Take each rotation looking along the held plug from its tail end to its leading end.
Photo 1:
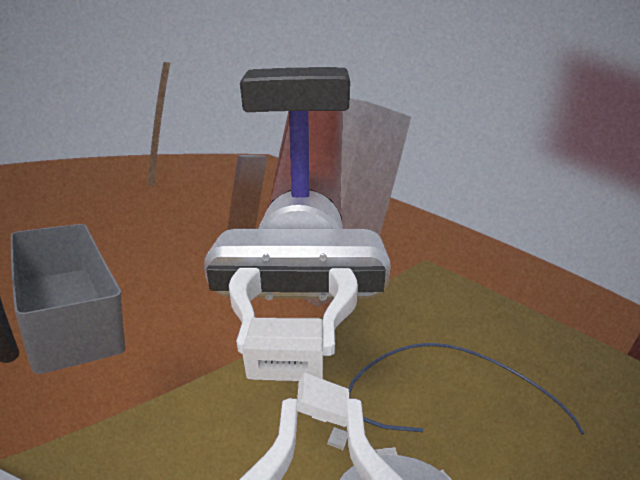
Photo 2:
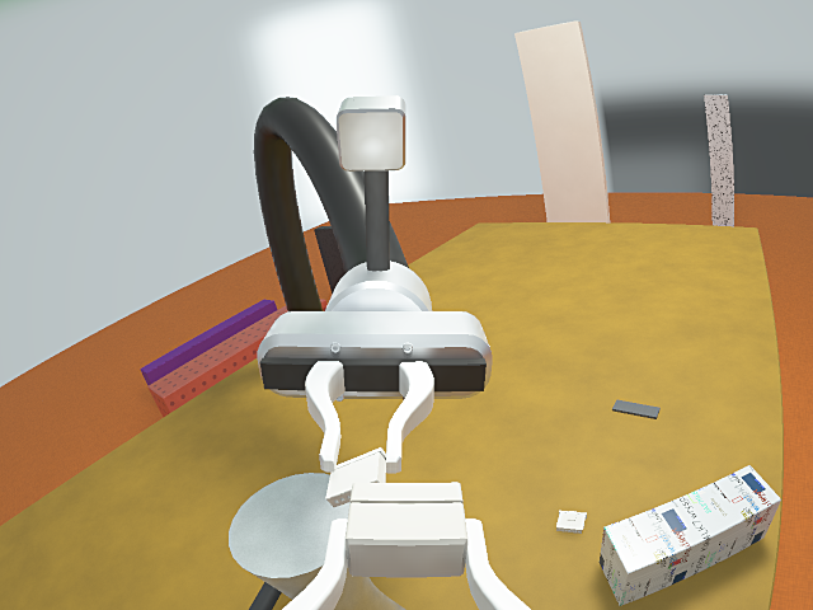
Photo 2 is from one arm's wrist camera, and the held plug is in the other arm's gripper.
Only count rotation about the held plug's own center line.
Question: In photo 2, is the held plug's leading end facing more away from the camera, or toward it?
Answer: Toward
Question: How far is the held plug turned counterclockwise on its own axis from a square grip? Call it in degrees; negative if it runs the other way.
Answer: -29
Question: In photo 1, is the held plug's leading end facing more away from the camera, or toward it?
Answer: Away
